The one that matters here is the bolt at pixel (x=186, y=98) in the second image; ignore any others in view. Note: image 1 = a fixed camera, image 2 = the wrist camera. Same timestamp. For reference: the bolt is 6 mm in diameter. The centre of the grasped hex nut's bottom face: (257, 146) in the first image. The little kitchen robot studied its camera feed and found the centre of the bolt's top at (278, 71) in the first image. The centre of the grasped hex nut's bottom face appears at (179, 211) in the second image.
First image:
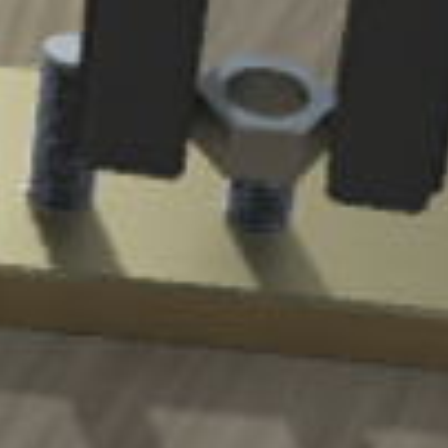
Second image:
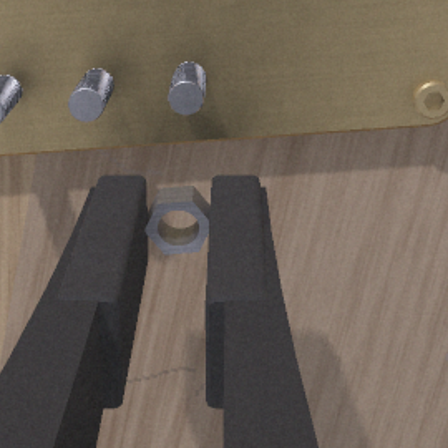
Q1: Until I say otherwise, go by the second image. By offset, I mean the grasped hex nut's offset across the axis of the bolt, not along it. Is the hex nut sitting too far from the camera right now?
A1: Yes
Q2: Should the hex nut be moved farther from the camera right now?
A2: No
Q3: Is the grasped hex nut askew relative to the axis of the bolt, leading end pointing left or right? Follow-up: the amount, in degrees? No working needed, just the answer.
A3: left, 2°
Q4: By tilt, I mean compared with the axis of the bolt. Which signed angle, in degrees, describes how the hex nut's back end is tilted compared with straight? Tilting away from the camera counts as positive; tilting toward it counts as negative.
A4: +9°
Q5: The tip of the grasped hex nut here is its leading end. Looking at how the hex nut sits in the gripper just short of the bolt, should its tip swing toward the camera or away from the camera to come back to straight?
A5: Its tip should swing 9° away from the camera.
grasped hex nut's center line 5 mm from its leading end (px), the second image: (178, 227)
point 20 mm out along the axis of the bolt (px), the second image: (179, 137)
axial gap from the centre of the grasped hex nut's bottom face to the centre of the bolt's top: 2.1 mm
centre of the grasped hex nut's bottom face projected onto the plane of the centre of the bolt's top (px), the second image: (180, 206)
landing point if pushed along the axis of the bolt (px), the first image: (254, 171)
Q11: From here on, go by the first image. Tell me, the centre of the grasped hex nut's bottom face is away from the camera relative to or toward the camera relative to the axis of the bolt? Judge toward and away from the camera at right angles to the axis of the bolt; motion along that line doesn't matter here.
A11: toward
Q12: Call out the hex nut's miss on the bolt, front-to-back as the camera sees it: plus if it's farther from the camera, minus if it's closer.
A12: -18.7 mm
